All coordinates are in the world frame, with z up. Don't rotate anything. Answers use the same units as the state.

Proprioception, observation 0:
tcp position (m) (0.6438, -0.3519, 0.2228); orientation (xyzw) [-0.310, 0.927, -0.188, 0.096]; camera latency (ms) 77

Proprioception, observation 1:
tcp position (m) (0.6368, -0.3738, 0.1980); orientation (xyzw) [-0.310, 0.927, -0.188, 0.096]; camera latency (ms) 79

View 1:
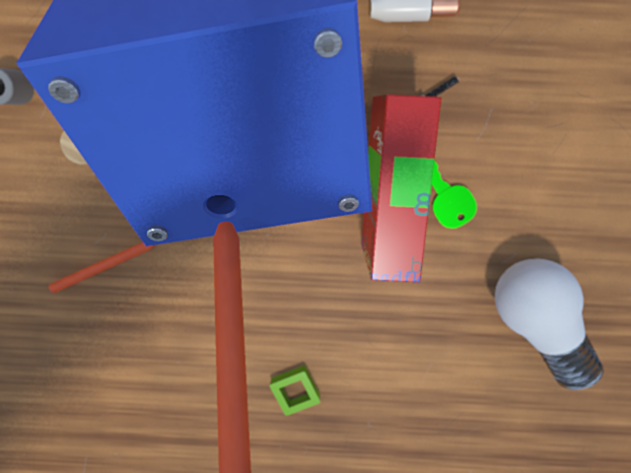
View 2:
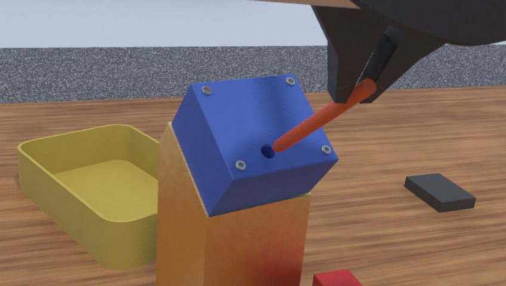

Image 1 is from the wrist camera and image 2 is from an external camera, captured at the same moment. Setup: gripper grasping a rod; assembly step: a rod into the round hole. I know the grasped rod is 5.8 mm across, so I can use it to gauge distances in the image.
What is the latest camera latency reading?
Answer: 79 ms
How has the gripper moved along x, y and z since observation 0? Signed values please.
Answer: (-0.0070, -0.0219, -0.0248)
